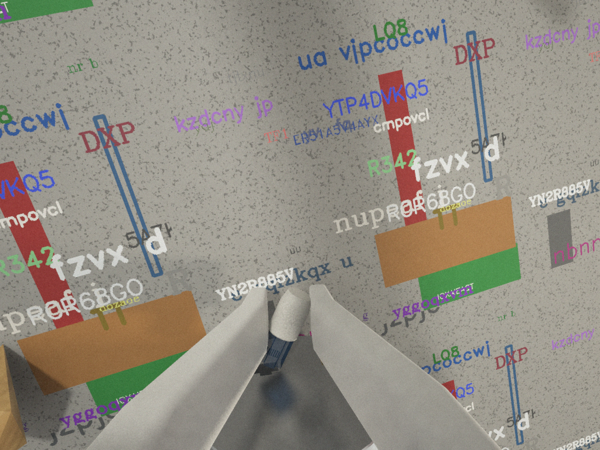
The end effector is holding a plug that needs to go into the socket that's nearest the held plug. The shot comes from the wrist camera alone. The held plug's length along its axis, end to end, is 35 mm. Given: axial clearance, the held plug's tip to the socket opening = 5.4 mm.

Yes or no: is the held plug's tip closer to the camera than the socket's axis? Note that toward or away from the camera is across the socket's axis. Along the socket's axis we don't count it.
Yes
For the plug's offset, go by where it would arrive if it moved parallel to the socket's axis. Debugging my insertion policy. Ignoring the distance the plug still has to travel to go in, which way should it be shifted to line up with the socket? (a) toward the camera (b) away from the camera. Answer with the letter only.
b
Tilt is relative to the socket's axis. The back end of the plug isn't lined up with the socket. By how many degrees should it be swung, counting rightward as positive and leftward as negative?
-26°
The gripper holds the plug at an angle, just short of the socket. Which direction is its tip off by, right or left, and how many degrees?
Left, 26 degrees
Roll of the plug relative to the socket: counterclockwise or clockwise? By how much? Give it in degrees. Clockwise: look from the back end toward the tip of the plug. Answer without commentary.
Clockwise, 7°
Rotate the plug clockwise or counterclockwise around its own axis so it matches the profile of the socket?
Counterclockwise
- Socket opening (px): [265, 367]
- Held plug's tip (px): [269, 360]
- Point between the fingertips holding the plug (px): [289, 310]
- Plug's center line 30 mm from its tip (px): [295, 303]
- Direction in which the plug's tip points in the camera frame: [-0.41, 0.90, 0.14]
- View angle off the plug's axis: 60°
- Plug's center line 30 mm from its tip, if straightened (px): [265, 298]
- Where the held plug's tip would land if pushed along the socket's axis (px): [269, 370]
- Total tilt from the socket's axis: 26°
